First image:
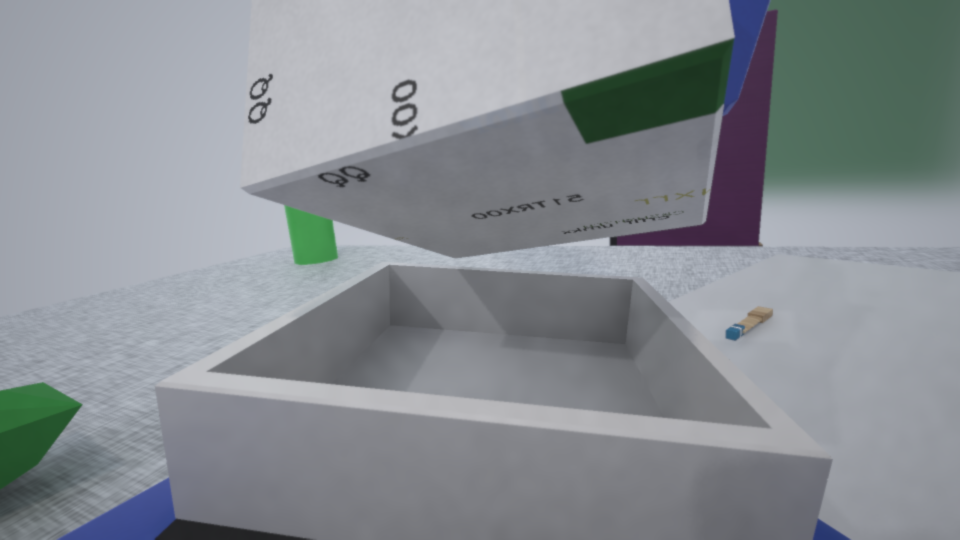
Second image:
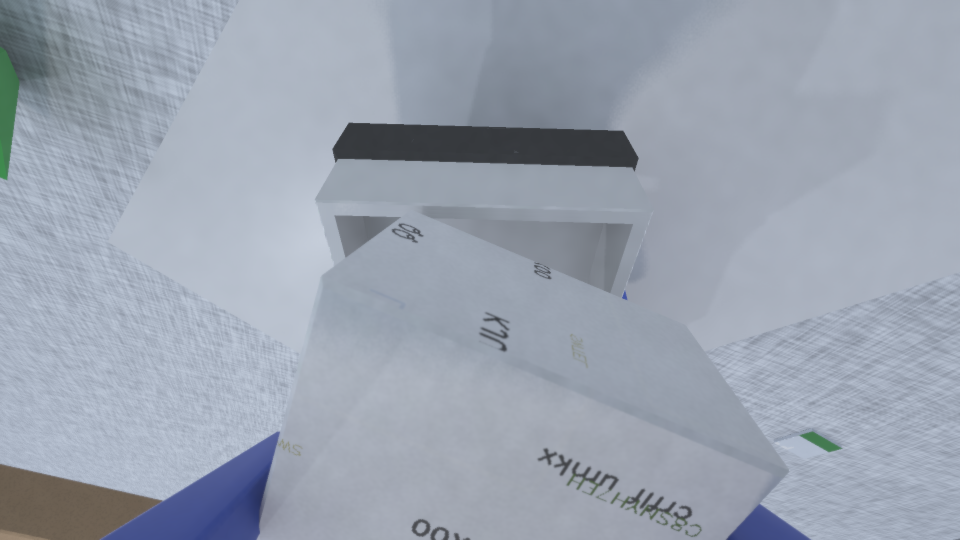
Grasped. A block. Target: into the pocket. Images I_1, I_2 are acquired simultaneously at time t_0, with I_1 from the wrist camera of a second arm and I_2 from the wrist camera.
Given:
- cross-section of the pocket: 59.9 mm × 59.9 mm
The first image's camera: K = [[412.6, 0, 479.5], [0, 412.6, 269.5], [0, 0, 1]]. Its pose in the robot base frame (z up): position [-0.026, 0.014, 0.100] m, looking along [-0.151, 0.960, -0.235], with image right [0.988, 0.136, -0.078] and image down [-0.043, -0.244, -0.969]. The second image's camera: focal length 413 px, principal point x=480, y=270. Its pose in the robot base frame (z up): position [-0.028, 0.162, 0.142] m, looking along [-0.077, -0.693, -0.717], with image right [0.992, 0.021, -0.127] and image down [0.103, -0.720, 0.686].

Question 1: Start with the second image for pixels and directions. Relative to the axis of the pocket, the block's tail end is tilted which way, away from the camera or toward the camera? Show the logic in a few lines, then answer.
If it were straight, the block would be seen about 57° from end-on
It's seen about 35° from end-on
Its tail end leans 57 - 35 = 22° toward the camera, so its leading end points away from the camera
Answer: Toward
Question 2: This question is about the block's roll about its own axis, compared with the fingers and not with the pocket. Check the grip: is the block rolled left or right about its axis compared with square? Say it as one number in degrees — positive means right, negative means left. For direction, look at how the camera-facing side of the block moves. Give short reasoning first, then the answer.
Across its leading end, its midline runs from x=375, y=329 to x=609, y=426
Square in the fingers, that would run from x=371, y=366 to x=624, y=391
So it's rolled about 20° right
Answer: 20
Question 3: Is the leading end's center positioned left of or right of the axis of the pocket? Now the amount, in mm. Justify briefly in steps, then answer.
Leading end at x=493, y=378, pocket at x=480, y=318
Gap along the axis ≈ 17.1 mm
Pushed straight in, it lands at x=493, y=318
Its miss has a component of 12.7 px right
Scale that way ≈ 4.02 px/mm
Offset = 12.7 / 4.02 = 3.2 mm
Answer: Right, 3.2 mm
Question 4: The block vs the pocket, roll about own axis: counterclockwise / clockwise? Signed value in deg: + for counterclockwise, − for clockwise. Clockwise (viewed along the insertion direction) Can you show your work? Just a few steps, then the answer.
Across its leading end, its midline runs from x=375, y=329 to x=609, y=426
Matched to the pocket, that would run from x=371, y=363 to x=623, y=393
So it's rolled about 19° clockwise
Answer: -19
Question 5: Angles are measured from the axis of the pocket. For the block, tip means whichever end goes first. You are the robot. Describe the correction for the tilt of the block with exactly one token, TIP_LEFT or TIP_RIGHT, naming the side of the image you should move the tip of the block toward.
TIP_LEFT
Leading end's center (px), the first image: x=517, y=212
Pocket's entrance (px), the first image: x=493, y=309
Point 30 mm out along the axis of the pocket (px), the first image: x=501, y=129
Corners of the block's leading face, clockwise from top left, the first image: x=249, y=194, x=722, y=57, x=701, y=224, x=455, y=258
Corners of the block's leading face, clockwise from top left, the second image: x=415, y=214, x=678, y=324, x=555, y=508, x=344, y=421
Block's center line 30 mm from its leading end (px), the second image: x=473, y=495
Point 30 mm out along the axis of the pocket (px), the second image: x=477, y=435
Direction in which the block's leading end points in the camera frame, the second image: [0.13, -0.34, 0.93]
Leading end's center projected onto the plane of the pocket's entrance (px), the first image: x=511, y=310
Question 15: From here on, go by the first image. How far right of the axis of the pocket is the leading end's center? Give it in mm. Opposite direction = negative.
3.1
